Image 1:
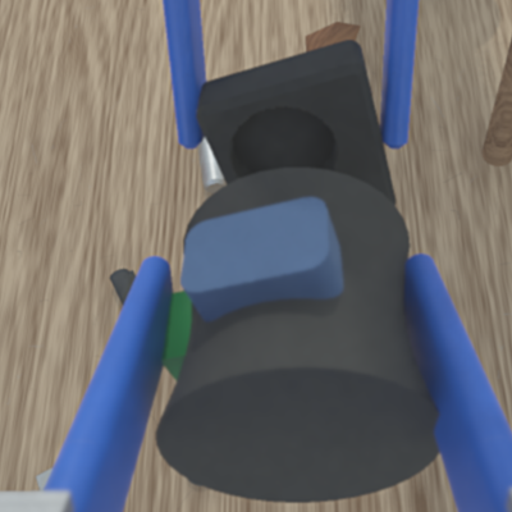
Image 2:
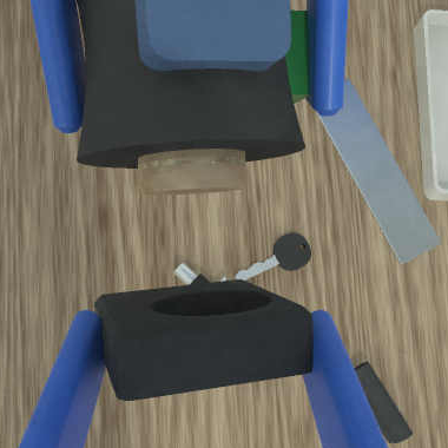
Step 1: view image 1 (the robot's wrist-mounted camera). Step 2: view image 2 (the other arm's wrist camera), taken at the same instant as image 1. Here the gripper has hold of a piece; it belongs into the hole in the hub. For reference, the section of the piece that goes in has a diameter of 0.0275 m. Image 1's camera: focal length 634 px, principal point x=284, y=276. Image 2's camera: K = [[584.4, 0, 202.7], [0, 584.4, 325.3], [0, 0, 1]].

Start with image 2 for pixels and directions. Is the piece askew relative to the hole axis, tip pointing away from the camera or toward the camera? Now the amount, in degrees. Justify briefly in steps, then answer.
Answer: If it were straight, the piece would be seen about 89° from end-on
It's seen about 93° from end-on
Its back end leans 93 - 89 = 4° away from the camera, so its tip points toward the camera
Answer: 4° toward
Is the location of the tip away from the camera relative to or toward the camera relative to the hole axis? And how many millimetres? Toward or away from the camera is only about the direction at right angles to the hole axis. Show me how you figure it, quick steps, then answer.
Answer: Image 2: tip at x=193, y=191, hole at x=211, y=301
Image 1: tip at x=295, y=232, hole at x=283, y=155
Let g be the gap along the axis, d the offset away from image 2's camera, and s the offset to the right in image 2
s ≈ -2.8 mm
In image 2 it looks 28.9 mm out along the axis: 0.98 g + 0.2 d = 28.9
In image 1 it looks 20.0 mm out along the axis: 0.56 g + 0.83 d + 0.03 s = 20.0
Solving: g = 28.5 mm, d = 5.0 mm
Answer: 5.0 mm away
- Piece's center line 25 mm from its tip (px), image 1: x=297, y=305
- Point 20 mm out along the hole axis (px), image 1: x=284, y=198
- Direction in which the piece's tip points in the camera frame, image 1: [0.00, -0.75, 0.66]
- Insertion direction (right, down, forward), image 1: [-0.01, -0.71, 0.71]
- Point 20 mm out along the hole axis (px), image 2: x=206, y=225
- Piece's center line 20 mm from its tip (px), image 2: x=188, y=110
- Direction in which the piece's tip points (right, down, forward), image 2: [0.06, 0.98, 0.17]
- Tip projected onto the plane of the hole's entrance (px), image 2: x=200, y=298
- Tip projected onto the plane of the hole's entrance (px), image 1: x=293, y=169
